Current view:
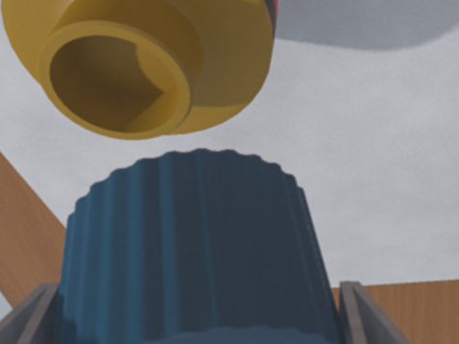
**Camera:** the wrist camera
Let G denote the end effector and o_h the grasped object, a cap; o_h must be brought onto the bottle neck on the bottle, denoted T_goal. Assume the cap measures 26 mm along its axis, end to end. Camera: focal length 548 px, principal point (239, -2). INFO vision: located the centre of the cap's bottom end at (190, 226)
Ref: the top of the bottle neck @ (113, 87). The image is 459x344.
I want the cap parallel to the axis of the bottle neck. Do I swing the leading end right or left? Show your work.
Leading end at (190, 226)
10 mm back along its center line: (195, 284)
If it were straight, that would be at (177, 283)
The difference has a component of 16.7 px right
At about 6.3 px/mm, that's 16.7 / 6.3 = 2.7 mm
Its tail end leans asin(2.7 / 10) = 16° that way, so its leading end points left
=> right
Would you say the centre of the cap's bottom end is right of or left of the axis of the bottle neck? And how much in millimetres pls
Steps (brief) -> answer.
Leading end at (190, 226), bottle neck at (113, 87)
Gap along the axis ≈ 30.3 mm
Pushed straight on, it lands at (218, 101)
Its miss has a component of 103.3 px right
Scale that way ≈ 4.58 px/mm
Offset = 103.3 / 4.58 = 22.6 mm
=> right, 22.6 mm
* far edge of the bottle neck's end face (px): (101, 135)
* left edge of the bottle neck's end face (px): (38, 63)
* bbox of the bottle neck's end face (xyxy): [38, 25, 189, 140]
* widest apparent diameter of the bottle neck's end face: 157 px
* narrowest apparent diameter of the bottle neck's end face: 107 px
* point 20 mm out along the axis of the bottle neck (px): (80, 160)
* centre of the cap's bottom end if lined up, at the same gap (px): (59, 207)
